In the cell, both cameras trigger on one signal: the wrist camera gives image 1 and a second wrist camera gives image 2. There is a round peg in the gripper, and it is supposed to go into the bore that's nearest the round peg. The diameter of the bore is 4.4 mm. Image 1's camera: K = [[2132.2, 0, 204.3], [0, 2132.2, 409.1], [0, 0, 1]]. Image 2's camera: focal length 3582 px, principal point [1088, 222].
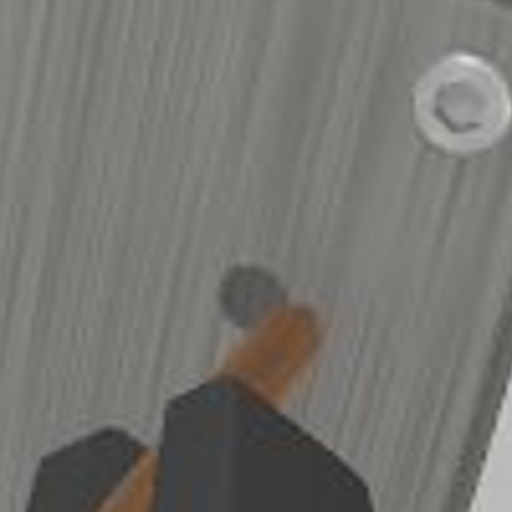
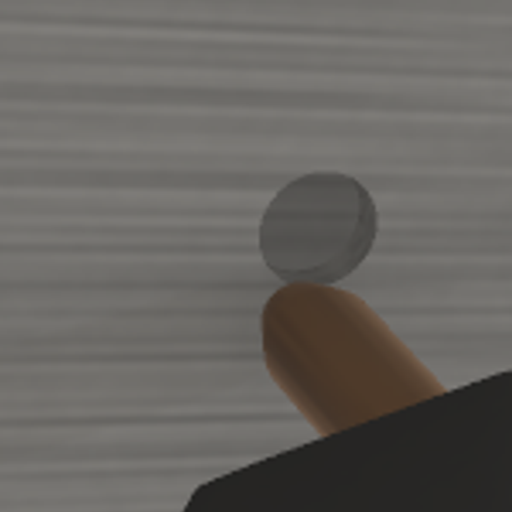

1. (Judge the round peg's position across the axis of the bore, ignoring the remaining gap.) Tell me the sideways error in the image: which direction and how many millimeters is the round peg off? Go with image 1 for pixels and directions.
Right, 3.0 mm
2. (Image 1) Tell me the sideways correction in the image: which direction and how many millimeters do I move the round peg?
Left, 3.0 mm
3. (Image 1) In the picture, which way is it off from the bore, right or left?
right
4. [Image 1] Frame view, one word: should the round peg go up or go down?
up
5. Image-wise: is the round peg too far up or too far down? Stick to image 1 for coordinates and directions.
Too far down
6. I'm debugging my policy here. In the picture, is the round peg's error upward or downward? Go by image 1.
Downward
